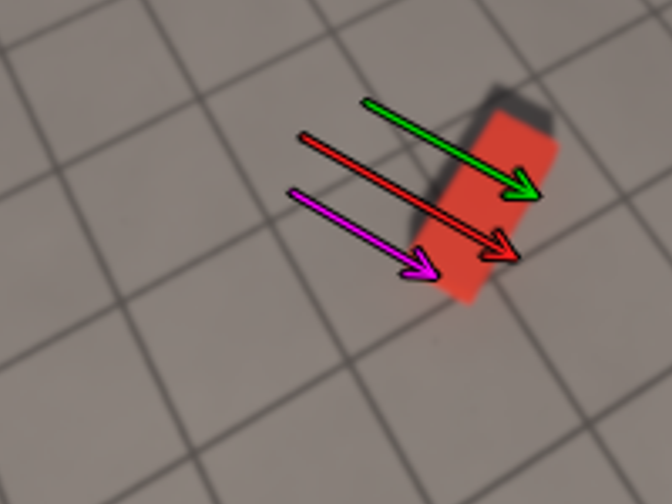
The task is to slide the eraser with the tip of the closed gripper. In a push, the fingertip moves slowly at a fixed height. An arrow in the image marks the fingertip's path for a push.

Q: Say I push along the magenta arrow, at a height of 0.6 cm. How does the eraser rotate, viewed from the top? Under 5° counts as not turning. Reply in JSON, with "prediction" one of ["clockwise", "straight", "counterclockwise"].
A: {"prediction": "counterclockwise"}
